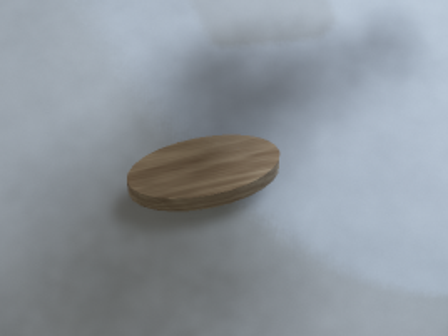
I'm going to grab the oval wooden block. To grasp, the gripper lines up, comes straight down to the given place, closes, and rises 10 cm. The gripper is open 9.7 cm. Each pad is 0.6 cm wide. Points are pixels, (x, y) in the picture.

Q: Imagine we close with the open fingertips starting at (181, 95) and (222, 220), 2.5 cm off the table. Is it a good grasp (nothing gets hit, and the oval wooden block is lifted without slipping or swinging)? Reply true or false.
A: false
